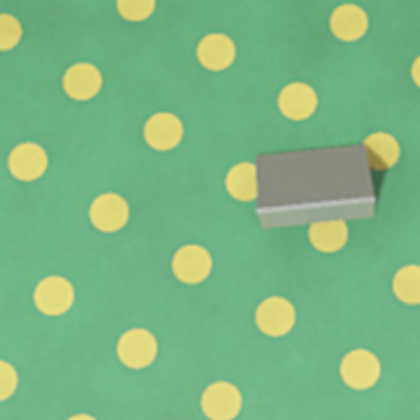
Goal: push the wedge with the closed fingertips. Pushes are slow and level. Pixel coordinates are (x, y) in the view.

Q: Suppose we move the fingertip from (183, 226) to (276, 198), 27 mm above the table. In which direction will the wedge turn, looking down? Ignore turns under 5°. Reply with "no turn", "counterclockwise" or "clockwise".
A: no turn
